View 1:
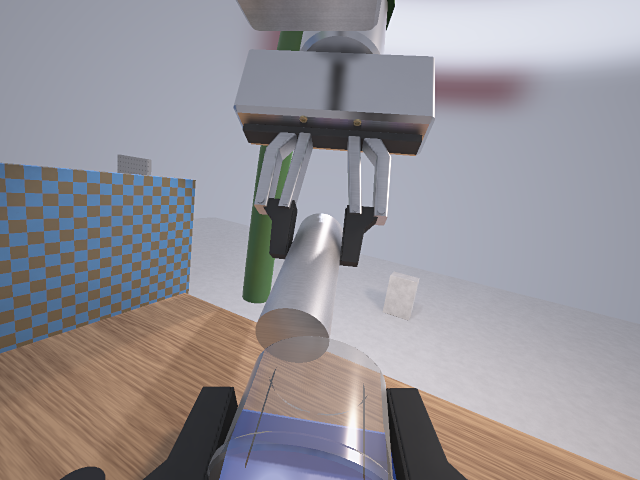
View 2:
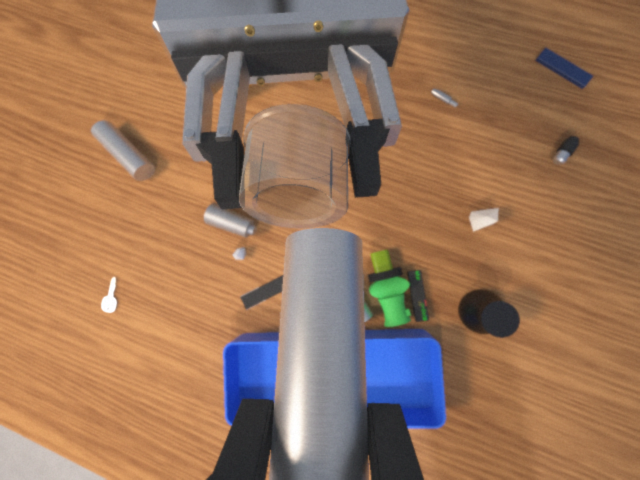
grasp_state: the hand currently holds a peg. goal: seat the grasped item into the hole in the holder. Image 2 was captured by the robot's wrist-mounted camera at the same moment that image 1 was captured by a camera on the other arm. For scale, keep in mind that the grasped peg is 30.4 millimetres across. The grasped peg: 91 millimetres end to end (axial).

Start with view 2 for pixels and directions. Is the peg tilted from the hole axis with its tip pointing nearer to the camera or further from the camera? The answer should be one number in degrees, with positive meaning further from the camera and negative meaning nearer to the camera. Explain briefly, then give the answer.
If it were straight, the peg would be seen about 70° from end-on
It's seen about 70° from end-on
Its back end leans 70 - 70 = 0°
Final answer: 0
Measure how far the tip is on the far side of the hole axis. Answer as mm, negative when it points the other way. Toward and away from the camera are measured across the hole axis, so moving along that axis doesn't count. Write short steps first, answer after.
View 2: tip at (323, 243), hole at (294, 207)
View 1: tip at (291, 337), hole at (318, 383)
Let g be the gap along the axis, d the offset away from view 2's camera, and s the offset to the right in view 2
s ≈ 12.9 mm
In view 2 it looks 13.2 mm out along the axis: 0.89 g + 0.45 d - 0.03 s = 13.2
In view 1 it looks 14.7 mm out along the axis: 0.82 g - 0.56 d - 0.08 s = 14.7
Solving: g = 16.9 mm, d = -3.3 mm
Final answer: -3.3
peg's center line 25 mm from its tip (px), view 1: (303, 297)
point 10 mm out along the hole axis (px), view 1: (321, 359)
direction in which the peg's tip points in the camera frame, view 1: [-0.13, 0.47, -0.87]
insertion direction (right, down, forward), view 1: [-0.13, 0.47, -0.87]
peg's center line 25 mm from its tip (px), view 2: (322, 306)
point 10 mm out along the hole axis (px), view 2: (292, 228)
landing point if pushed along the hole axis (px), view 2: (324, 205)
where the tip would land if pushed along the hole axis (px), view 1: (281, 373)
